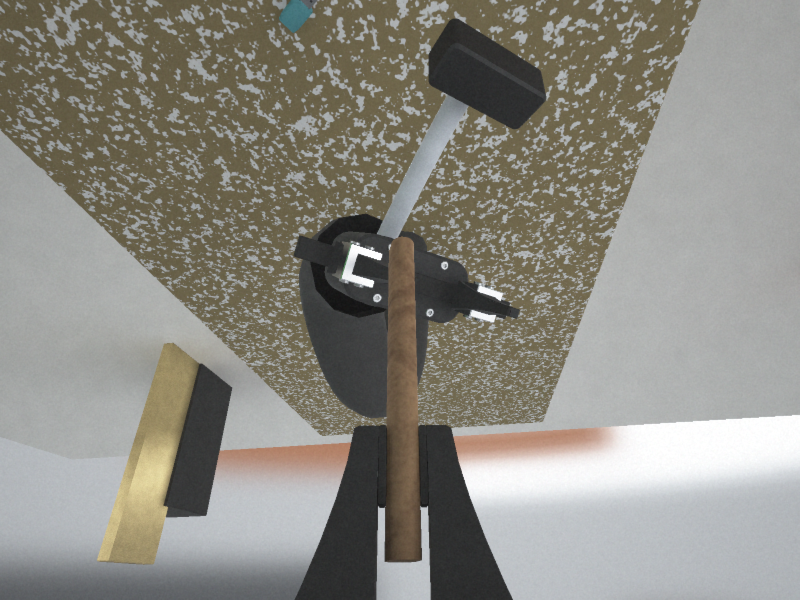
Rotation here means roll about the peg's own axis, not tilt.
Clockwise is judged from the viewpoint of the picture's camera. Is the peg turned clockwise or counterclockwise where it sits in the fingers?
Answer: clockwise
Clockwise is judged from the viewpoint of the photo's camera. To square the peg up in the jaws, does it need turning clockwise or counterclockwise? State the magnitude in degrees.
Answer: counterclockwise, 14°
